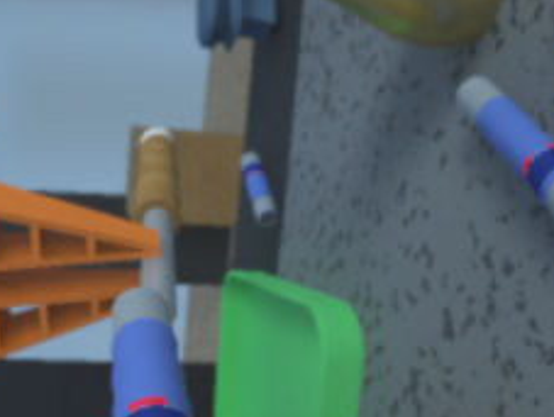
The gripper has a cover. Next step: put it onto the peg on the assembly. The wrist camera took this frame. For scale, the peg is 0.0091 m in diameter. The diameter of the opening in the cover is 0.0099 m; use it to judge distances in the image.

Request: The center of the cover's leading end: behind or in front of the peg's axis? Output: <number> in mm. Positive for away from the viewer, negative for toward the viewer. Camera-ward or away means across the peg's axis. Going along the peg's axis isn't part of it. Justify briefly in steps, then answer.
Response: Leading end at [140, 312], peg at [158, 313]
Gap along the axis ≈ 3.6 mm
Pushed straight on, it lands at [140, 304]
Its miss has a component of 9.1 px toward the viewer
Scale that way ≈ 3.66 px/mm
Offset = 9.1 / 3.66 = 2.5 mm
Final answer: -2.5

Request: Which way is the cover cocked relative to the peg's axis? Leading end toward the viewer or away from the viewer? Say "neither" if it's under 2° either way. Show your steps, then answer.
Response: Leading end at [140, 312]
30 mm back along its center line: [149, 391]
If it were straight, that would be at [137, 393]
The difference has a component of 2.2 px toward the viewer
At about 4.15 px/mm, that's 2.2 / 4.15 = 0.5 mm
Its rear end leans asin(0.5 / 30) = 1° that way, so its leading end points away from the viewer
Final answer: neither

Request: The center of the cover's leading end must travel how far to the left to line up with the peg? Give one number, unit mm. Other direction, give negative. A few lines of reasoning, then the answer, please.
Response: Leading end at [140, 312], peg at [158, 313]
Gap along the axis ≈ 3.6 mm
Pushed straight on, it lands at [140, 304]
Its miss has a component of 17.4 px to the left
Scale that way ≈ 4.25 px/mm
Offset = 17.4 / 4.25 = 4.1 mm
Final answer: -4.1

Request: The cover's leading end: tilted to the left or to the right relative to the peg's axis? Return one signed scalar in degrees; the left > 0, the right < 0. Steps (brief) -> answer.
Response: Leading end at [140, 312]
30 mm back along its center line: [149, 391]
If it were straight, that would be at [137, 393]
The difference has a component of 12.0 px to the right
At about 5.33 px/mm, that's 12.0 / 5.33 = 2.3 mm
Its rear end leans asin(2.3 / 30) = 4° that way, so its leading end points to the left
Final answer: 4
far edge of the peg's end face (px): [157, 326]
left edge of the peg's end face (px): [142, 313]
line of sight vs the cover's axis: 30°
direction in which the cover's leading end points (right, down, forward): [-0.14, -0.43, 0.89]
